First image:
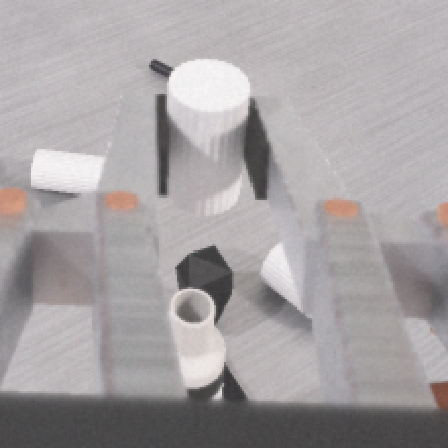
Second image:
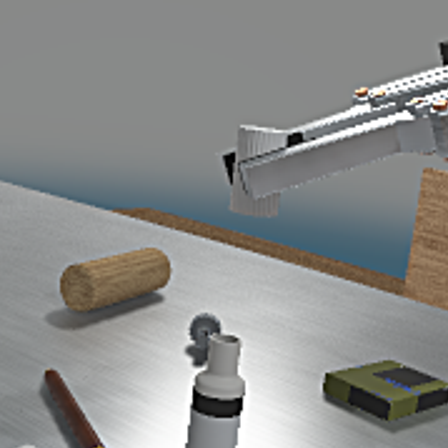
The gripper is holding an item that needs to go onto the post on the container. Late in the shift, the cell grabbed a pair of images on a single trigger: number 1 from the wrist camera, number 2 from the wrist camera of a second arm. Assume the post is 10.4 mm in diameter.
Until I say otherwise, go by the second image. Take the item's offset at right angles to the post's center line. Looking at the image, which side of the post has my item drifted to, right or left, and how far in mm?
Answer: Right, 3 mm
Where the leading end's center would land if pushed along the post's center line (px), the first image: x=193, y=320

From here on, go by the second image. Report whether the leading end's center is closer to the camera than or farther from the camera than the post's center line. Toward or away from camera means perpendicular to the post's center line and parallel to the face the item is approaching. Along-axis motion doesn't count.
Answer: Farther
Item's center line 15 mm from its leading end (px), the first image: x=206, y=130
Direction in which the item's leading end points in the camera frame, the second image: [-0.10, 0.95, 0.28]
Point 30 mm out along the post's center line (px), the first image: x=198, y=214
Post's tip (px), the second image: x=226, y=338
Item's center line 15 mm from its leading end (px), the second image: x=258, y=165

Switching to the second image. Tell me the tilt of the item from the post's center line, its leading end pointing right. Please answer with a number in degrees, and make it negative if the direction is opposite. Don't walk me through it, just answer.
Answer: 0
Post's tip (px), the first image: x=192, y=306
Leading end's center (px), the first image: x=202, y=186
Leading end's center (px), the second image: x=253, y=212
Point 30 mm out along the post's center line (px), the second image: x=237, y=248
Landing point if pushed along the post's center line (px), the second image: x=236, y=338
